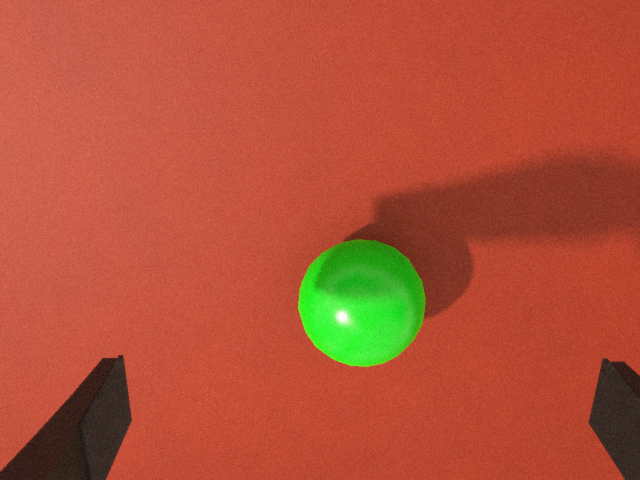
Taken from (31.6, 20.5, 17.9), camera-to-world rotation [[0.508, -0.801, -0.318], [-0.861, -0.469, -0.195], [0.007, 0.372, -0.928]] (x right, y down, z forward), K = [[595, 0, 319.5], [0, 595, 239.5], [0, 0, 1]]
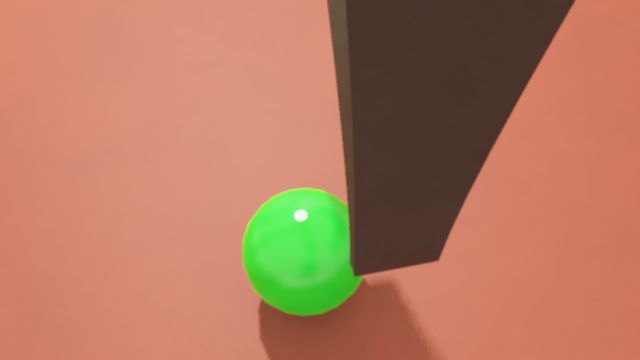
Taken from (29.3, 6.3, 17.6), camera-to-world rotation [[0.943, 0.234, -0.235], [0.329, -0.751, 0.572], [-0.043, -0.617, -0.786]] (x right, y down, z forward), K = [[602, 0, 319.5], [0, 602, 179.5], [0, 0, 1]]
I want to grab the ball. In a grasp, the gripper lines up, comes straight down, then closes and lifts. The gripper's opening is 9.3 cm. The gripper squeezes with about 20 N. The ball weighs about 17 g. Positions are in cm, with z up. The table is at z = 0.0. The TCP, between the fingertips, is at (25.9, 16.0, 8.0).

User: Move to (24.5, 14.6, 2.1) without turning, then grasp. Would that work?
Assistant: Yes.

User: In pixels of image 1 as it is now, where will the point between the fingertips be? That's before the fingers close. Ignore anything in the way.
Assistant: (362, 326)

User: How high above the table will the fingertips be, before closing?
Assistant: 2.1 cm

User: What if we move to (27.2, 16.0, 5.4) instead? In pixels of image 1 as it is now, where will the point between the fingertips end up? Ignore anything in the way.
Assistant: (383, 282)

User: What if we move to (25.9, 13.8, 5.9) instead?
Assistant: (435, 376)
